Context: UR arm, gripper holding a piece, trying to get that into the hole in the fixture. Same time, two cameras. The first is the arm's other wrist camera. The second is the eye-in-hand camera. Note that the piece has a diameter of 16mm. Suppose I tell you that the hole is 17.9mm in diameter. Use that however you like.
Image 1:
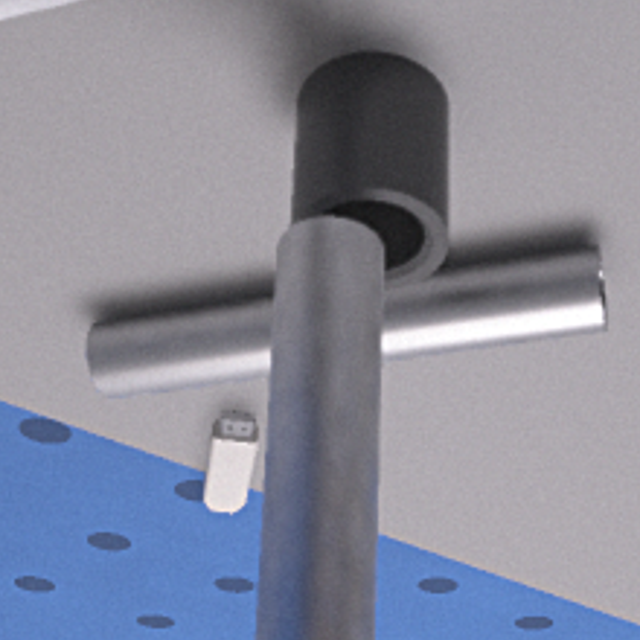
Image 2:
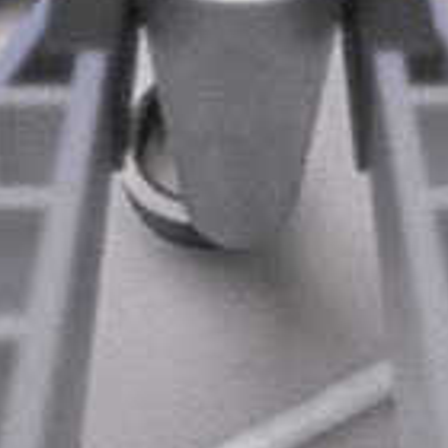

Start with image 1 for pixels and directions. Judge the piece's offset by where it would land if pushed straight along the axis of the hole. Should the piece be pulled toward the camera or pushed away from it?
pushed
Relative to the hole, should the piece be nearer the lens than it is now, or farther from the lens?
Farther
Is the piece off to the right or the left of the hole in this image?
The left
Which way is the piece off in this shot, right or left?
It's off to the left.
